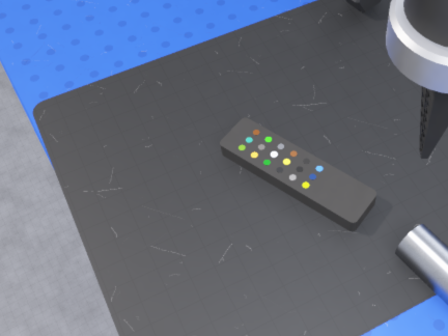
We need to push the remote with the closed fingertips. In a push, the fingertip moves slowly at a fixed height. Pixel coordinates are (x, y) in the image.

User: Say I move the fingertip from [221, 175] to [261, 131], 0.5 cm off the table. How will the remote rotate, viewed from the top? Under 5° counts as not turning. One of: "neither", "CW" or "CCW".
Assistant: CW
